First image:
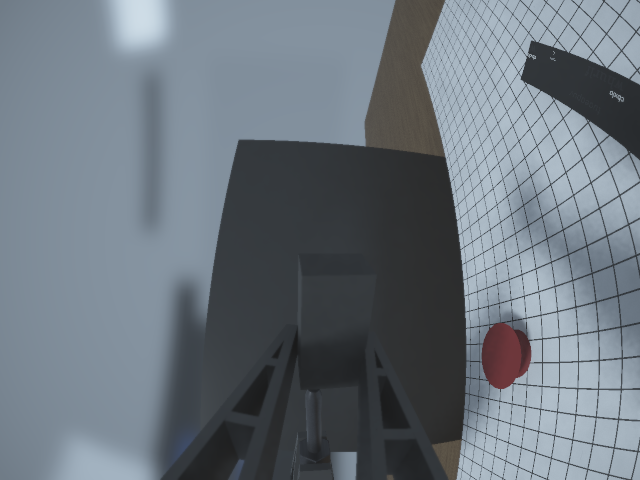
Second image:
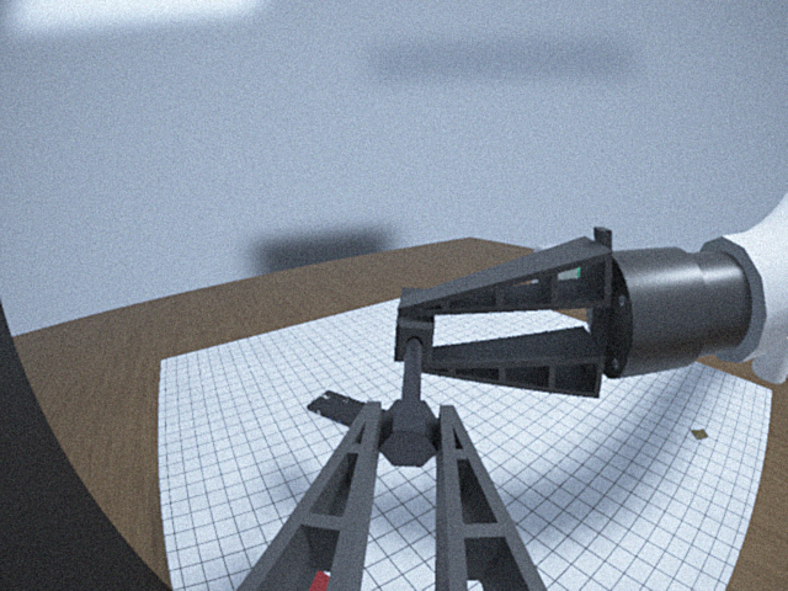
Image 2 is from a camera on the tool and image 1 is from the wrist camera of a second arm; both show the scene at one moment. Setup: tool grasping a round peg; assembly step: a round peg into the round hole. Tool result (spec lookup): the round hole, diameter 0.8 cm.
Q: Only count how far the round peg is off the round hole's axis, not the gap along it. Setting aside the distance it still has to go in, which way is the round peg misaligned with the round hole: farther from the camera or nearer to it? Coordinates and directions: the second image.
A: Nearer

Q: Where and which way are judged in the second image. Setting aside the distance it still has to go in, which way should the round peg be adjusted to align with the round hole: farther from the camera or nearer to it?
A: Farther

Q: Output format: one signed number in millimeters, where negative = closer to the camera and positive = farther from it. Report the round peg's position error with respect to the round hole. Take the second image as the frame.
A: -4.6

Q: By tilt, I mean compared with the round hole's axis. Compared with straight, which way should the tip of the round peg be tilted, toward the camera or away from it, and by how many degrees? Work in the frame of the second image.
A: Away from the camera, 2.1°

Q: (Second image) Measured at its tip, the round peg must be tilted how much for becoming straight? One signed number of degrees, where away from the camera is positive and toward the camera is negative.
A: +2.1°

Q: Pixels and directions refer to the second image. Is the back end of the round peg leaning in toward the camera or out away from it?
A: away
